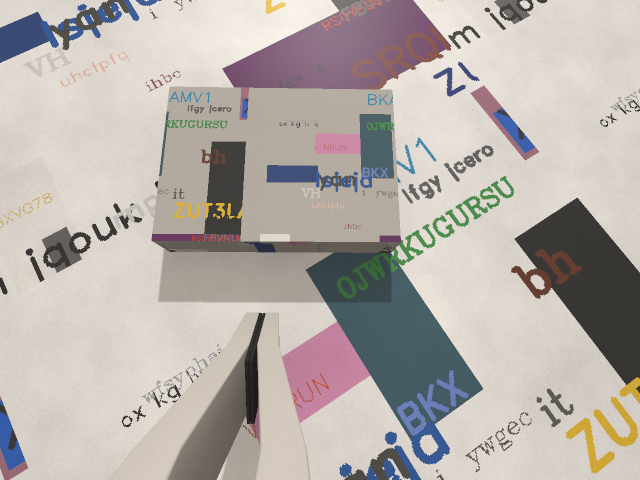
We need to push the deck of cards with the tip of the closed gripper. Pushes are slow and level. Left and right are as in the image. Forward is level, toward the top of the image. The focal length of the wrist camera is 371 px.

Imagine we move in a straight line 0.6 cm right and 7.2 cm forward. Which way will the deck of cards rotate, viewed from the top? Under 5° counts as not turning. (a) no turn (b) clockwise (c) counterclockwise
a

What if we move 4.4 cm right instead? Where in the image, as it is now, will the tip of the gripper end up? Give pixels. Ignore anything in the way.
(375, 339)

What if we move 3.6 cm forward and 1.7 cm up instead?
(260, 237)
